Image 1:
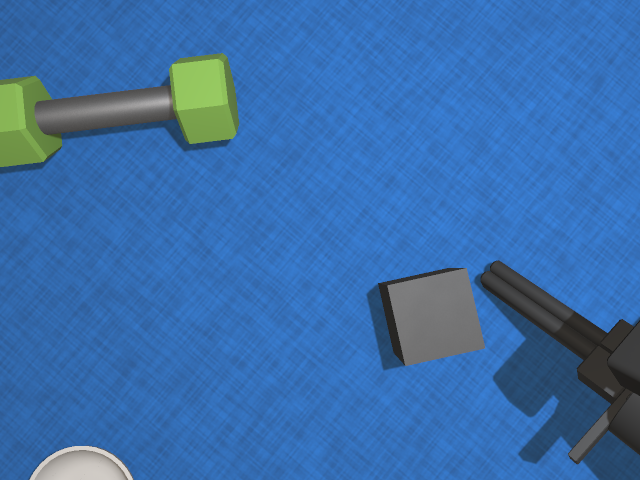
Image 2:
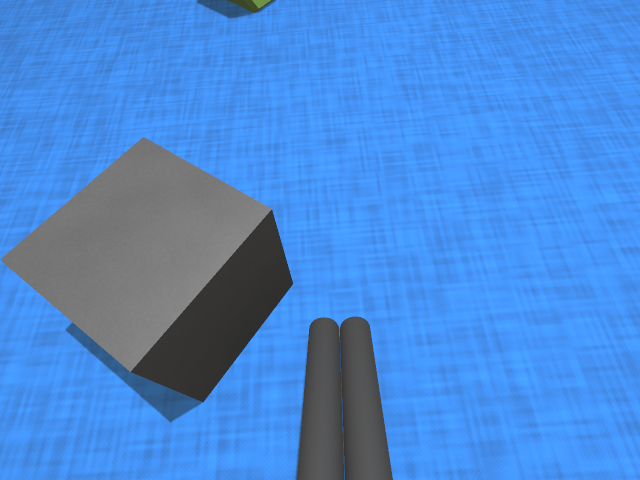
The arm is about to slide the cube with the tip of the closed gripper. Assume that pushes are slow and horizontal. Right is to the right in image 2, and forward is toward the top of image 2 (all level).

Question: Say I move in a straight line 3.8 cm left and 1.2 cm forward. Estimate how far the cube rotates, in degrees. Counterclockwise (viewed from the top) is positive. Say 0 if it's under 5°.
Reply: 0

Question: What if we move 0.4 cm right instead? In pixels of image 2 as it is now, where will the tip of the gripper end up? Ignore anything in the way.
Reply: (352, 337)

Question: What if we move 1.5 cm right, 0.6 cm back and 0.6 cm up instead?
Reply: (384, 349)

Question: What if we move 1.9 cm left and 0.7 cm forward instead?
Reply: (286, 320)

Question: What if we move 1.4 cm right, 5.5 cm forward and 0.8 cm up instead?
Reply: (370, 197)

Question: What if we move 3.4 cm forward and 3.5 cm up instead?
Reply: (336, 201)
